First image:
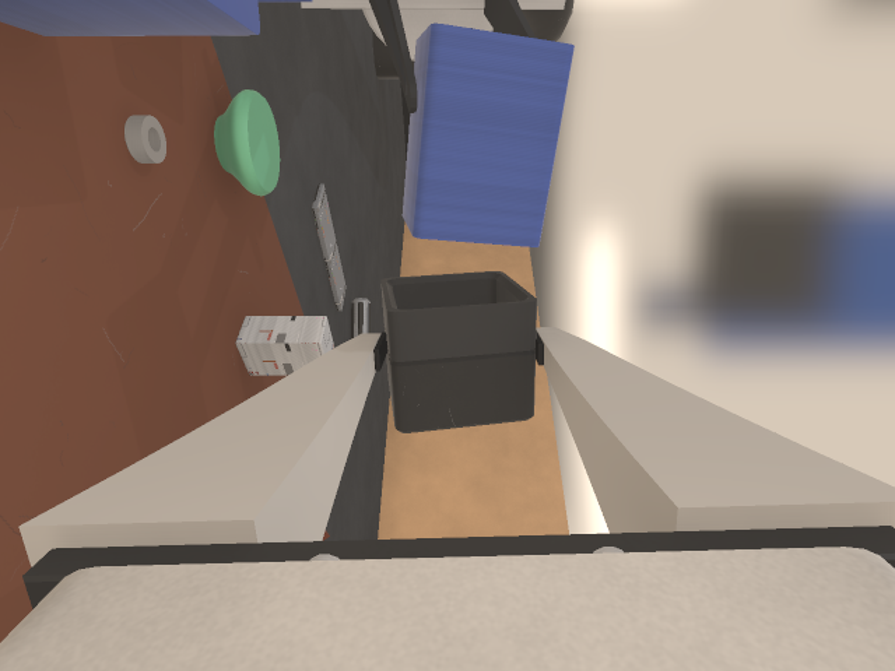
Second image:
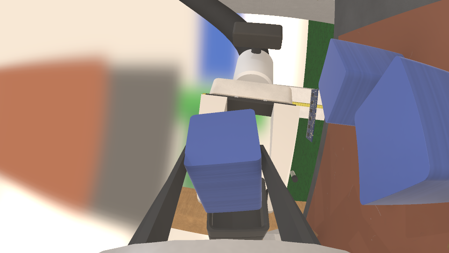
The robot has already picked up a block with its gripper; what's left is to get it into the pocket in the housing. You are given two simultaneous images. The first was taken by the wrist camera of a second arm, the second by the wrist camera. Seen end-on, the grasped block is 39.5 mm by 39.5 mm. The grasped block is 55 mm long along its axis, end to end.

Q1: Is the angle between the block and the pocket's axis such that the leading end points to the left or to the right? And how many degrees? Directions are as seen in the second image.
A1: right, 8°
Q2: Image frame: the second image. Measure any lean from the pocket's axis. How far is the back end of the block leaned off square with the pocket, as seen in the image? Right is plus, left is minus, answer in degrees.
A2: -8°
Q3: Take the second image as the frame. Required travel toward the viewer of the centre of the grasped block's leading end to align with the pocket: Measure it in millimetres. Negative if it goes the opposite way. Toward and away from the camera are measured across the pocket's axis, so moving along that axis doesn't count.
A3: 3.4
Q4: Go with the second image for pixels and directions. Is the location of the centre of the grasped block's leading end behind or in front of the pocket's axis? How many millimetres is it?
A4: behind, 3.4 mm
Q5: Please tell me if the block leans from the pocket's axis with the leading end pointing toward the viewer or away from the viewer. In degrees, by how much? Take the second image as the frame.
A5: toward, 3°
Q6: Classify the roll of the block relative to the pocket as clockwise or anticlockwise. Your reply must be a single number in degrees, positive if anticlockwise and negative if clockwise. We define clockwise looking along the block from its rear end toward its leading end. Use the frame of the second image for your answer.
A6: 0
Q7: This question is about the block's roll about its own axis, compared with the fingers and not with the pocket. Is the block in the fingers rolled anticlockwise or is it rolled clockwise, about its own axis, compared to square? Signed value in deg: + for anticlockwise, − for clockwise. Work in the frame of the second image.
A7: 0
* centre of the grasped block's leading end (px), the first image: (466, 229)
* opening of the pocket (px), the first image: (452, 288)
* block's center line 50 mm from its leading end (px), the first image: (486, 62)
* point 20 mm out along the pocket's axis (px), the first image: (450, 231)
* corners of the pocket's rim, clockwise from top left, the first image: (390, 279), (494, 273), (525, 299), (398, 308)
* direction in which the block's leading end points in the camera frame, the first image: [-0.11, 0.92, 0.37]
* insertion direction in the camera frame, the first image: [0.03, 0.94, 0.33]
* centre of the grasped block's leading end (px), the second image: (232, 187)
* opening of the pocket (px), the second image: (237, 203)
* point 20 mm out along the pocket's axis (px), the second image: (238, 192)
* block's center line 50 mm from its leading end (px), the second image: (223, 141)
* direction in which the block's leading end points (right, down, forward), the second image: [0.13, 0.72, 0.68]
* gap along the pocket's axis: 20.7 mm
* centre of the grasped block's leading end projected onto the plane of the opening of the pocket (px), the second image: (231, 199)
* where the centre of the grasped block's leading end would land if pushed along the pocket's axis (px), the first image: (467, 290)
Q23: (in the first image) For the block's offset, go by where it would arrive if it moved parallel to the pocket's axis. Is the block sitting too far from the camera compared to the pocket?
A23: No
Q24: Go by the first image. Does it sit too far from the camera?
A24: No.
